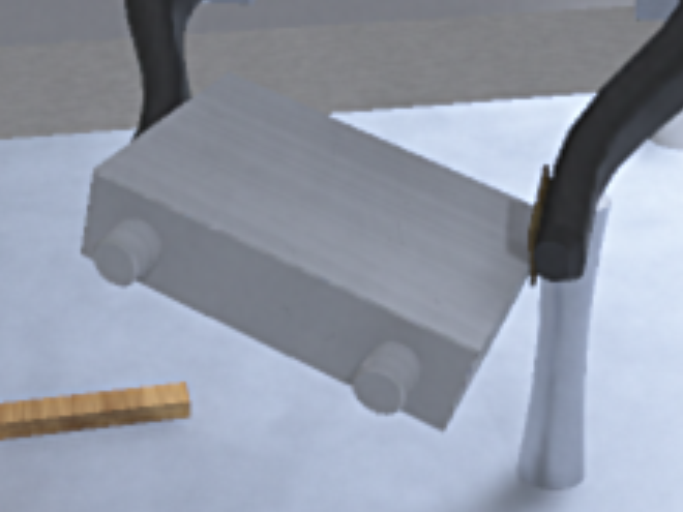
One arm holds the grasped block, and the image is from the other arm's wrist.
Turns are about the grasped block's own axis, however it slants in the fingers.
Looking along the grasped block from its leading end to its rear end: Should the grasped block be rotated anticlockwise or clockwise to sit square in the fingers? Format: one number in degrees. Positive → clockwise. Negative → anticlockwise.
-18.1

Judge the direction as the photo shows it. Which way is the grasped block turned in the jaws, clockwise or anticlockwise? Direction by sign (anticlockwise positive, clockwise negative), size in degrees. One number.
-18.1
